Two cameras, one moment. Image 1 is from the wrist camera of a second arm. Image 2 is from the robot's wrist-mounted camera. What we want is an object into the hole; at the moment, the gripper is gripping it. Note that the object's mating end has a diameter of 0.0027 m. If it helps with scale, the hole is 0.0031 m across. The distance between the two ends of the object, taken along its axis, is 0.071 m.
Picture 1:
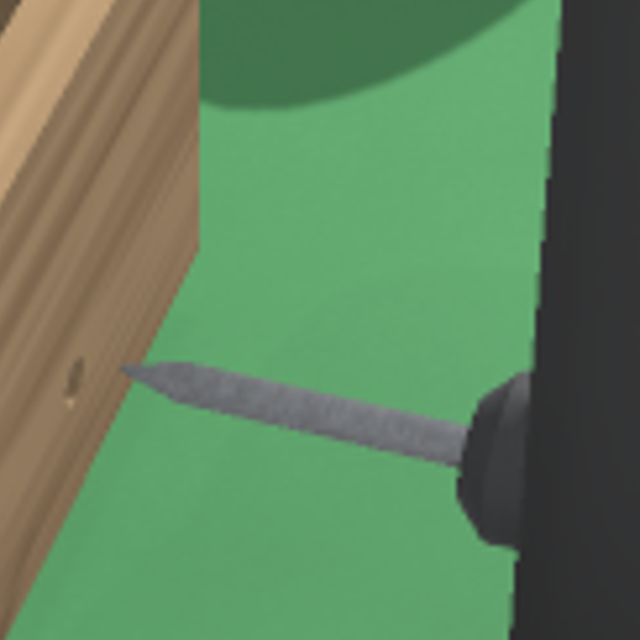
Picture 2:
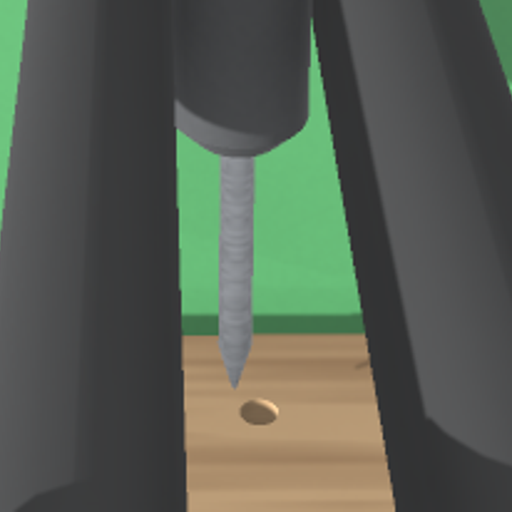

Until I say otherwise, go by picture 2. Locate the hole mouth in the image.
(259, 412)

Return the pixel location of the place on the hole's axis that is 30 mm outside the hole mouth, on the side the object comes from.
(259, 77)

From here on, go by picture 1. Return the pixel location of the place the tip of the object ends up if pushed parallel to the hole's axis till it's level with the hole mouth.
(85, 360)

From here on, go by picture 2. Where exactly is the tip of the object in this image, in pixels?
(234, 386)

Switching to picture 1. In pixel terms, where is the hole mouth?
(74, 382)

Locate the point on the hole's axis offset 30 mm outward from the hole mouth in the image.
(539, 487)

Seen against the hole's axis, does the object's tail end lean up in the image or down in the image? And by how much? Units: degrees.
0 degrees

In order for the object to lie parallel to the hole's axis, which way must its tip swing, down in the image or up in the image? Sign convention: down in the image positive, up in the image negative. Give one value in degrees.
0

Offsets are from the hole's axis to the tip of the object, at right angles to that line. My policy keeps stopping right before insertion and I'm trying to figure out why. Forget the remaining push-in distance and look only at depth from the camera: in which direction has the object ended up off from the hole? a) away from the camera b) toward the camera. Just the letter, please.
a

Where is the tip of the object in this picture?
(121, 368)

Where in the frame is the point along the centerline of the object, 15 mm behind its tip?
(348, 420)

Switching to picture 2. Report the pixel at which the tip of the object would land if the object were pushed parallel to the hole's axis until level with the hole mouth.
(234, 413)

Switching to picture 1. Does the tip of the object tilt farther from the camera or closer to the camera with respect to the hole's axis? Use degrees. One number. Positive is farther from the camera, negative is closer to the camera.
1

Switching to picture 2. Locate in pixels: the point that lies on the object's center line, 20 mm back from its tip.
(237, 166)
